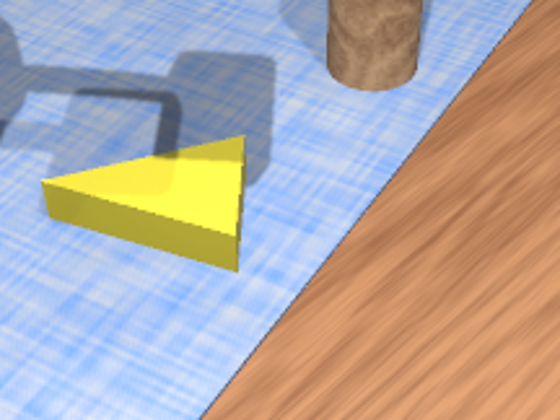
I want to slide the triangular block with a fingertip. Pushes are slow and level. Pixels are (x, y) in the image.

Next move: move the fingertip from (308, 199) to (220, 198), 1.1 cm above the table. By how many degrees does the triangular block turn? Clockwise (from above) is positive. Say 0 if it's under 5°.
0

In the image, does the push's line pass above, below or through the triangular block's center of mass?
Through it

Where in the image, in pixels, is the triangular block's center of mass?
(175, 201)

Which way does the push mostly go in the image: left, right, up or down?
left
